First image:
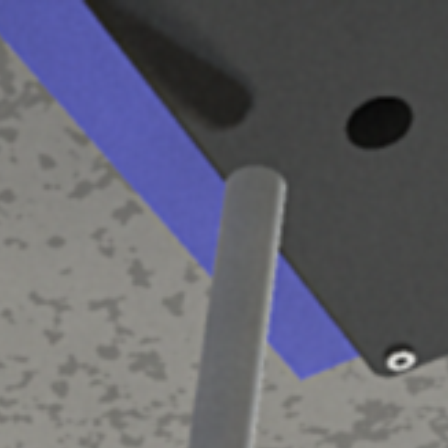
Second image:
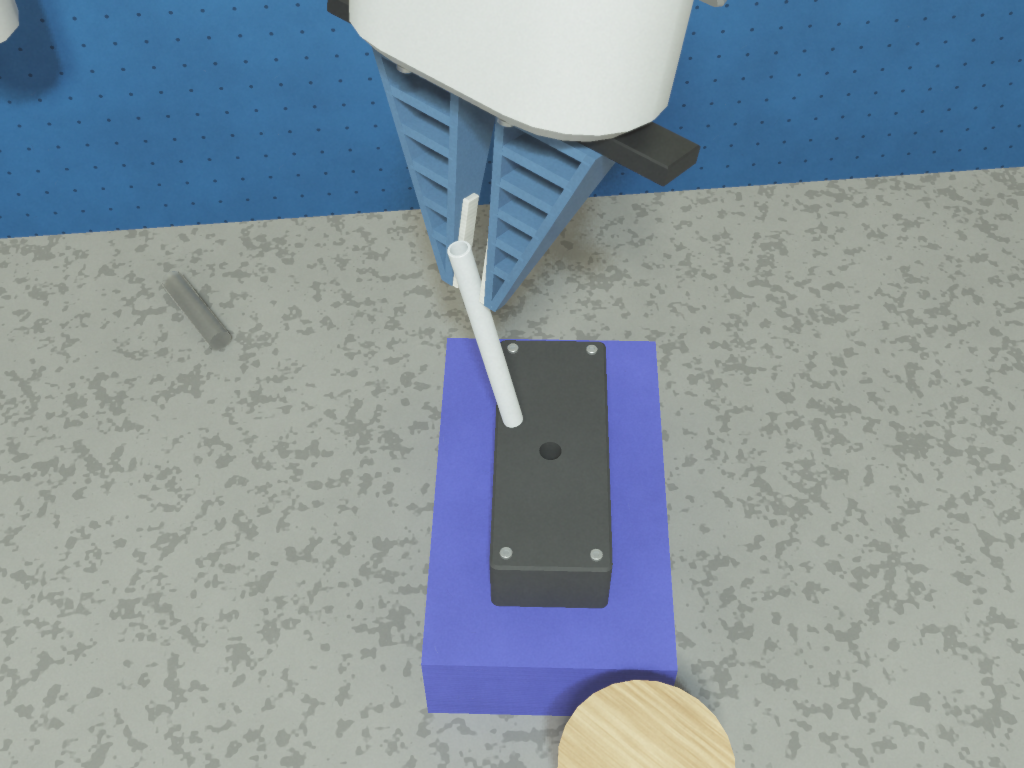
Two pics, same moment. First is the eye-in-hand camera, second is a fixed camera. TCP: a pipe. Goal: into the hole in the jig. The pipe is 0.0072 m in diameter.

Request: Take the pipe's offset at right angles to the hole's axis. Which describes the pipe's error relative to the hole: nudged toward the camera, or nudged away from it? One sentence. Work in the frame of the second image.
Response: It's nudged away from the camera.
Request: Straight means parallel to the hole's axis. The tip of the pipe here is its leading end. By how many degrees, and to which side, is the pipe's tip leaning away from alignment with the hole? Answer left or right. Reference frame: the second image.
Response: 11 degrees, right
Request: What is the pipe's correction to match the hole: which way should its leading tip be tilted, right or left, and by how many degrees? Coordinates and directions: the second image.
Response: Left, 11 degrees
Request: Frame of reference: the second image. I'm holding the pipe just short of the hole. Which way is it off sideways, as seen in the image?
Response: Left.
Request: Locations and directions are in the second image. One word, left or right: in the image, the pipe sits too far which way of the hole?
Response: left
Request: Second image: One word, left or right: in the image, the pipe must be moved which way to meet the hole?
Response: right
